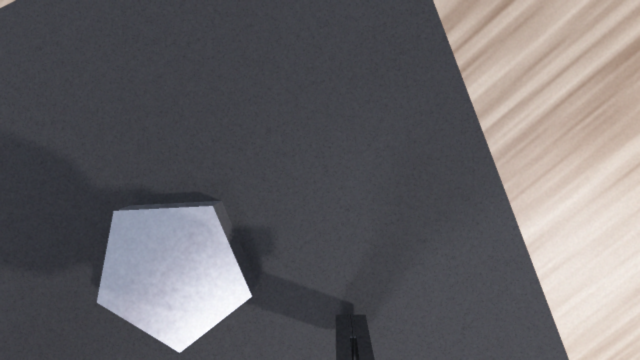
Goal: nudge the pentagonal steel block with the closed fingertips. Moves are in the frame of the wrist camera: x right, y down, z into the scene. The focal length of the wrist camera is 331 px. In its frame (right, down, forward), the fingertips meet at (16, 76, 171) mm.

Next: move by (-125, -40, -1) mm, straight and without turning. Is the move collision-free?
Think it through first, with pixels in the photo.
Path of the gripper's tip: (350, 327) to (107, 249)
Height above the table: 6 mm to 6 mm
After 45 mm, a finger hits the pentagonal steel block at (253, 290).
Answer: No

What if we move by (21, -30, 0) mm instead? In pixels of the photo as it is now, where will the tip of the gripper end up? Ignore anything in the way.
(391, 269)
